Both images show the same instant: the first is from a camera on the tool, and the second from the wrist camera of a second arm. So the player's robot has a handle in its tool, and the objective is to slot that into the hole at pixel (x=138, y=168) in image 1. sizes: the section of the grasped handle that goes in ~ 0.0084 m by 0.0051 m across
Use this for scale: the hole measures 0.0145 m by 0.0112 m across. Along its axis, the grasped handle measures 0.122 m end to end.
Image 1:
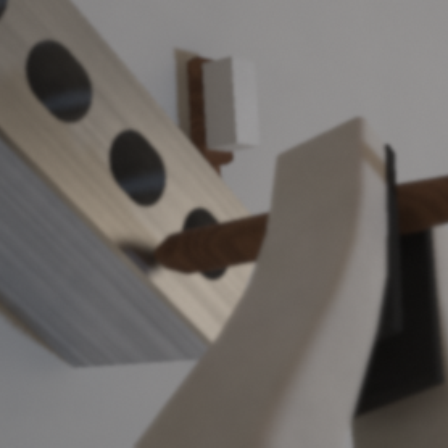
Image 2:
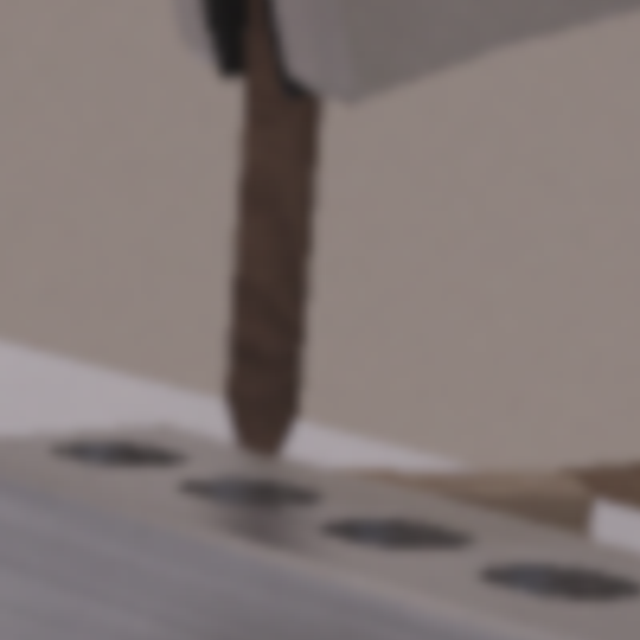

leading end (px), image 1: [164, 257]
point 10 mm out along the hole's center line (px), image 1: [183, 159]
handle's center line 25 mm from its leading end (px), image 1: [278, 233]
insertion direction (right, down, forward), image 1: [-0.86, 0.19, 0.48]
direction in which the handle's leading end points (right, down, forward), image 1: [-0.82, 0.25, 0.52]
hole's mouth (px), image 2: [250, 492]
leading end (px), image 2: [259, 450]
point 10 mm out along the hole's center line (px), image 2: [254, 378]
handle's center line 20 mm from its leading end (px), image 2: [274, 233]
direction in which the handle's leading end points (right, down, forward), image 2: [-0.08, 0.94, 0.33]
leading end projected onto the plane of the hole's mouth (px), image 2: [258, 462]
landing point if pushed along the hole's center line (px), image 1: [159, 258]

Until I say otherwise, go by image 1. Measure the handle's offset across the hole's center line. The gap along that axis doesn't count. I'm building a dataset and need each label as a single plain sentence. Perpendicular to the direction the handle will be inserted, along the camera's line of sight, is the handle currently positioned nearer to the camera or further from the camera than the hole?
It is positioned further from the camera.

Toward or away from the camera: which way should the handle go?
Toward the camera

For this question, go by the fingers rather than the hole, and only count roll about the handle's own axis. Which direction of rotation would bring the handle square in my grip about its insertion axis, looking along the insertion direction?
Clockwise

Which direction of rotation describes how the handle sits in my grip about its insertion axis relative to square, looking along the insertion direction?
Counterclockwise

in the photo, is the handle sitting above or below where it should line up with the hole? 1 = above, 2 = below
2

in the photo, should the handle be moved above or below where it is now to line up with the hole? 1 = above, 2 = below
1

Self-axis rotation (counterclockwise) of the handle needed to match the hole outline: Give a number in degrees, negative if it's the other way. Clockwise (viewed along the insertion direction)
-1

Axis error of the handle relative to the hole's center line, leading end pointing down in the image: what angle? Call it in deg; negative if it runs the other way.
3

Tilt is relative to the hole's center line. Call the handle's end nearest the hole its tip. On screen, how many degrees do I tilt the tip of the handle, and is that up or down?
3°, up

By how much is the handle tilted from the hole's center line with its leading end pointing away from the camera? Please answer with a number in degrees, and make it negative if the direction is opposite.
3

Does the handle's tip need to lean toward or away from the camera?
It needs to lean toward the camera.
